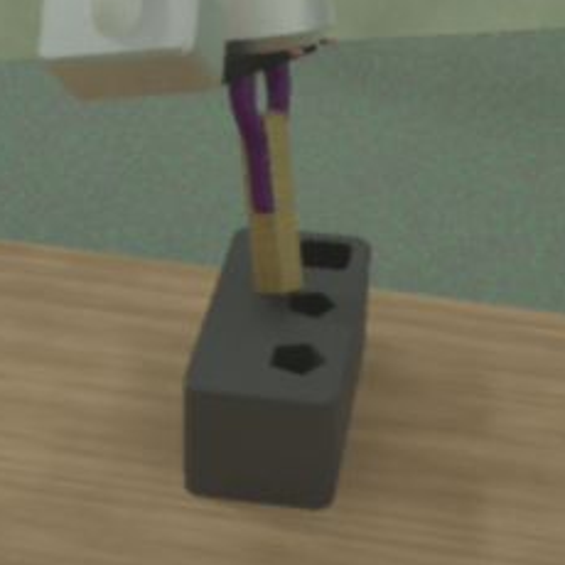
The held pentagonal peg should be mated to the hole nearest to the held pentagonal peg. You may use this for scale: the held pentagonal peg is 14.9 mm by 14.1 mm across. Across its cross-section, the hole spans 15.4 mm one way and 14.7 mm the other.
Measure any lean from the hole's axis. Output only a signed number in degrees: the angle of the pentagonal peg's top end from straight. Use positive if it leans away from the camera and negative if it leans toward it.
19.5
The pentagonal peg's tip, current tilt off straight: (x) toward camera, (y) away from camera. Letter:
x
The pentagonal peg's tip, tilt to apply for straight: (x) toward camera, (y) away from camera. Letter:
y
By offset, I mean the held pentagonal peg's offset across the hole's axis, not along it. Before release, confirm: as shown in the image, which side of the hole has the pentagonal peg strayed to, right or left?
Left
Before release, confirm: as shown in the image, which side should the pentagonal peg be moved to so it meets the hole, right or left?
Right
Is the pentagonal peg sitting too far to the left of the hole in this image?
Yes
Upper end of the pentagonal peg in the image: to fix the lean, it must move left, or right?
right
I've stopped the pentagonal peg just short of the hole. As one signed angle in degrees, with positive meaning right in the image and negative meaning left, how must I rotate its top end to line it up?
7.6°
